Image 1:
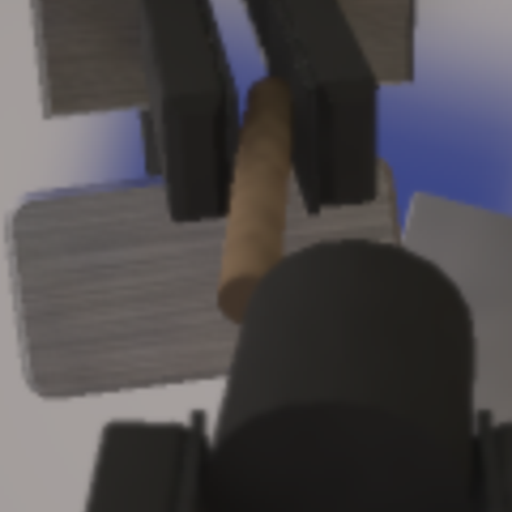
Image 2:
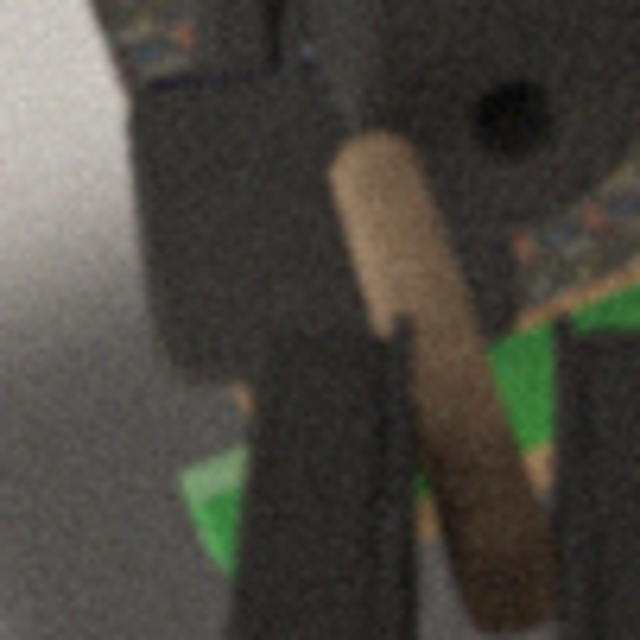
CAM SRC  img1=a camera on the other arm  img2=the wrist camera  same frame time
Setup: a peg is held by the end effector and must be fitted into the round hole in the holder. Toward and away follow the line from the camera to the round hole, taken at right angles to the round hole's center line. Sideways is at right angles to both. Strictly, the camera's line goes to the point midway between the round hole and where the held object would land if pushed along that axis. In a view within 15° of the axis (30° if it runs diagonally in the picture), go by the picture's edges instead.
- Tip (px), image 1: [248, 300]
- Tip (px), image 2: [375, 170]
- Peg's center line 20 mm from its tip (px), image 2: [455, 414]
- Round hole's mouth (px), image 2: [516, 119]
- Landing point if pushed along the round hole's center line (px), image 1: [244, 315]
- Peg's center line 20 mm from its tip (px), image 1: [263, 161]
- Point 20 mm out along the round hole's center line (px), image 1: [379, 190]
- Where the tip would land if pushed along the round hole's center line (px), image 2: [366, 152]
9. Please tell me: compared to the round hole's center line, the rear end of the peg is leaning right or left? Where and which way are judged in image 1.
Left
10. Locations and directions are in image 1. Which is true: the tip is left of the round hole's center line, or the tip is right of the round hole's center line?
Left
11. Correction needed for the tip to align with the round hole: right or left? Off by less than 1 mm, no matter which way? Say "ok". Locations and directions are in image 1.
Right
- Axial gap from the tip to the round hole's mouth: 0.0019 m
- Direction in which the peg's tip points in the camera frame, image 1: [-0.01, 0.57, -0.82]
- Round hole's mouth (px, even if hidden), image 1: [361, 327]
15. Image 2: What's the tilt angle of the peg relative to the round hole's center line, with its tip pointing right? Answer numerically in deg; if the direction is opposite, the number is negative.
5
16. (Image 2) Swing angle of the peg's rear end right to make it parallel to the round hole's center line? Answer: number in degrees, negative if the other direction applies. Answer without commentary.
5
